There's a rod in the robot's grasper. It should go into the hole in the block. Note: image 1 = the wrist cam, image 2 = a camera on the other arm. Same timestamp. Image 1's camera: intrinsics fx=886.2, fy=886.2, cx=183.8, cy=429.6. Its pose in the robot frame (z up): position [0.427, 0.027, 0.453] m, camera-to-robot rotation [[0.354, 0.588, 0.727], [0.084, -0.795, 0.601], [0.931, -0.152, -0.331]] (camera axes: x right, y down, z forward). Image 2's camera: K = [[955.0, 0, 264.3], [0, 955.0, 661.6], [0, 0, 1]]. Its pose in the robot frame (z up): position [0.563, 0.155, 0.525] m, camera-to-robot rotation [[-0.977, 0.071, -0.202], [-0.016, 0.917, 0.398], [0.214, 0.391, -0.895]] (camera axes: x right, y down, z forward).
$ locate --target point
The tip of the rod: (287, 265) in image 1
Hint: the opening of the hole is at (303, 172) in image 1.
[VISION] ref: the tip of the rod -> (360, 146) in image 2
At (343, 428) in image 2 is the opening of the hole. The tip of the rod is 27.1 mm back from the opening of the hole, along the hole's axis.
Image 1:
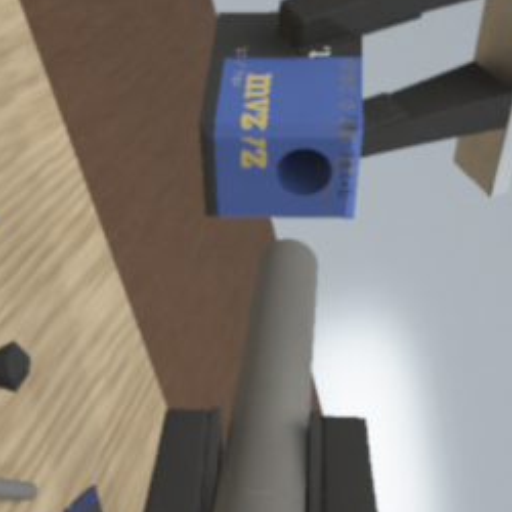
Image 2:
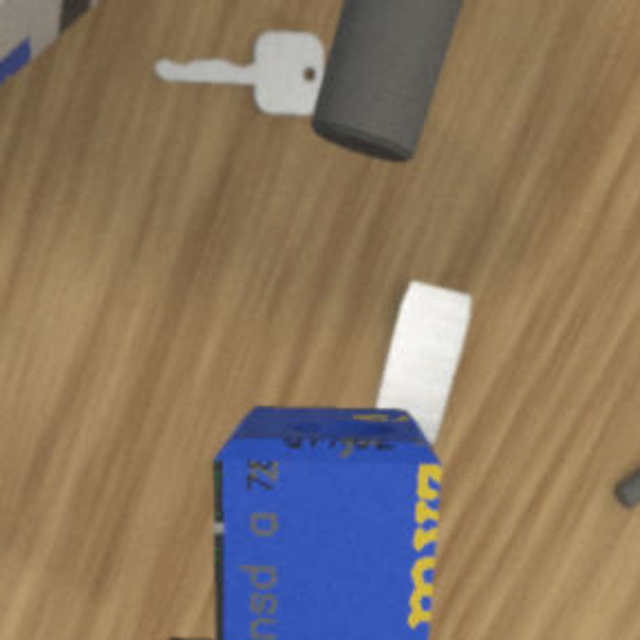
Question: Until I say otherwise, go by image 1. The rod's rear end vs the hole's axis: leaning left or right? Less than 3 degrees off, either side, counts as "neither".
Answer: neither

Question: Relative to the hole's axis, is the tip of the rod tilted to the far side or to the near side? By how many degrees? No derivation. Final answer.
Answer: far side, 16 degrees

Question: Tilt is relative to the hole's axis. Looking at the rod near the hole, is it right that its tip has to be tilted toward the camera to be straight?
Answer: Yes

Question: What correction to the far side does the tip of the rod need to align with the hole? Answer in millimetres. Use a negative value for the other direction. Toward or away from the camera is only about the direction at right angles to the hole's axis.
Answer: +1

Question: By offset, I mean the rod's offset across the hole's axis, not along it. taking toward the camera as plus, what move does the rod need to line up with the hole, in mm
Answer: -1 mm

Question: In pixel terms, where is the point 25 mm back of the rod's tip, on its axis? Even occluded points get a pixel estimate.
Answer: (278, 339)

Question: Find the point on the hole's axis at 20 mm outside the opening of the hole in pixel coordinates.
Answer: (300, 241)

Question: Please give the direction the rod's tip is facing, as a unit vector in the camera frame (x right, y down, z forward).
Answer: [0.14, -0.60, 0.78]

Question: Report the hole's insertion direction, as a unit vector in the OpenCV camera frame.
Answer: [0.11, -0.80, 0.59]

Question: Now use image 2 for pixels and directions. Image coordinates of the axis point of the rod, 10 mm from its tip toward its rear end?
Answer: (393, 32)

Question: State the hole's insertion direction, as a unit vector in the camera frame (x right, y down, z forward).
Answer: [-0.01, 0.93, 0.37]

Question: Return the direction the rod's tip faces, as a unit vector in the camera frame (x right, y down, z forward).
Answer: [-0.28, 0.89, 0.36]

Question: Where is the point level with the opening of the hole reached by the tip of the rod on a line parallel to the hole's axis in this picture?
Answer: (349, 426)

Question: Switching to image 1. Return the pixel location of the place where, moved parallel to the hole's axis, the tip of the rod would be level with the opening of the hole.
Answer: (293, 169)

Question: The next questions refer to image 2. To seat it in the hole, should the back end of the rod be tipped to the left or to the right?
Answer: left

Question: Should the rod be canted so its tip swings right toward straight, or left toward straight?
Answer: Right
